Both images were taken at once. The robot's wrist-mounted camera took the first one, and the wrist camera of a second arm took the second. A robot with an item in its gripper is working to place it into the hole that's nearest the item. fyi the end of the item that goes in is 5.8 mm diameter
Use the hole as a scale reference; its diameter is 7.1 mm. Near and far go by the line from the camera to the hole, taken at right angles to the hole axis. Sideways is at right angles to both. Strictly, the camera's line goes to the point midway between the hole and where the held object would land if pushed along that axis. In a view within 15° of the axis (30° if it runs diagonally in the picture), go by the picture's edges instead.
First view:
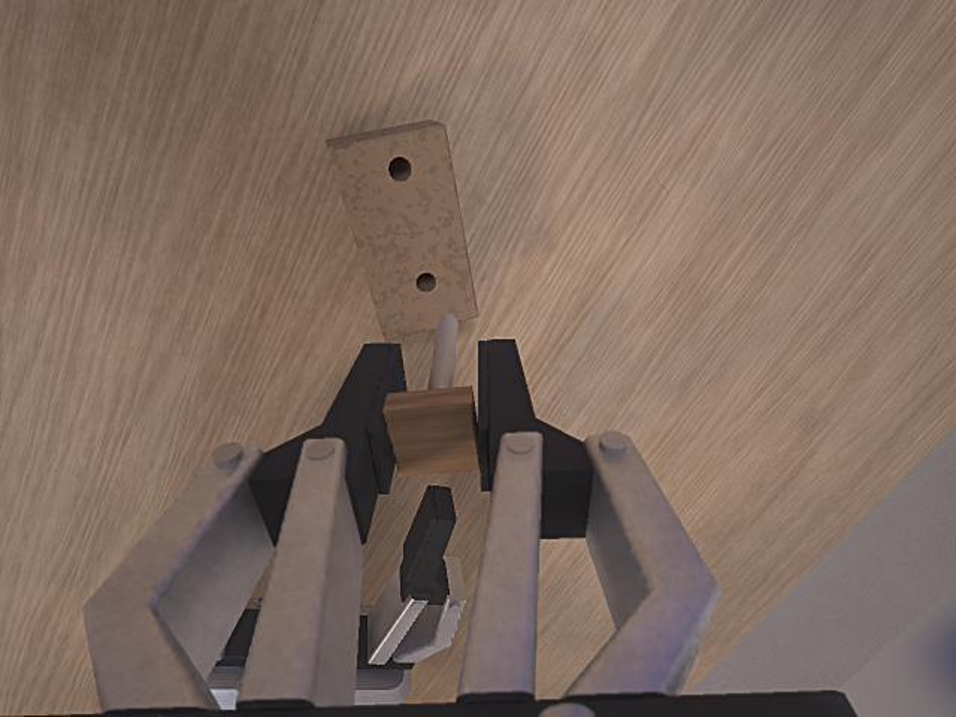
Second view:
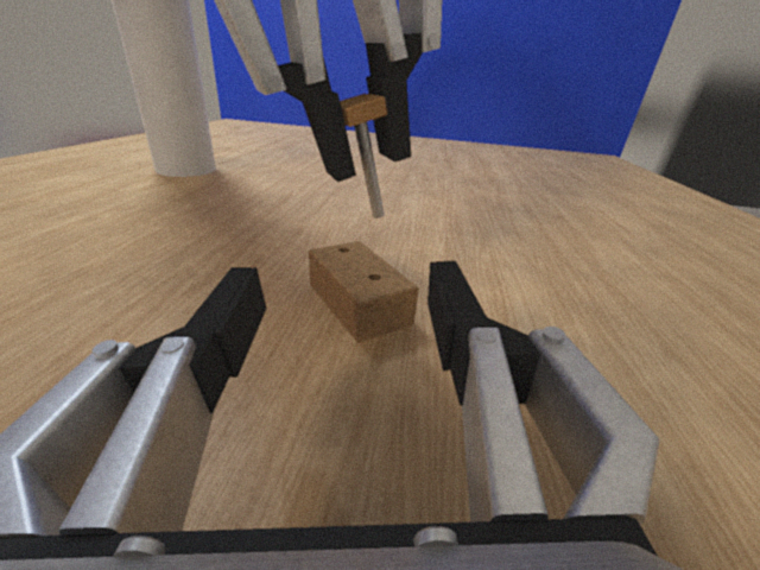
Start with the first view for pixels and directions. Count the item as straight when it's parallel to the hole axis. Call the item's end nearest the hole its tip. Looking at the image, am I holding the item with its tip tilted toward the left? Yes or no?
No
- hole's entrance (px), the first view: (426, 282)
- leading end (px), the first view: (448, 323)
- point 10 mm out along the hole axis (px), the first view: (431, 292)
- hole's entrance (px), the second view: (374, 277)
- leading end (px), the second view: (378, 215)
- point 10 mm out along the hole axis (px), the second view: (375, 260)
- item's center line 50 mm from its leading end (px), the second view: (357, 105)
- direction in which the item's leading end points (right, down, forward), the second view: [0.17, 0.77, 0.62]
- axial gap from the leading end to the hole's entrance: 34.9 mm
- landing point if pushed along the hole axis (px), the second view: (374, 277)
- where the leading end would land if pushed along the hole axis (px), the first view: (425, 282)
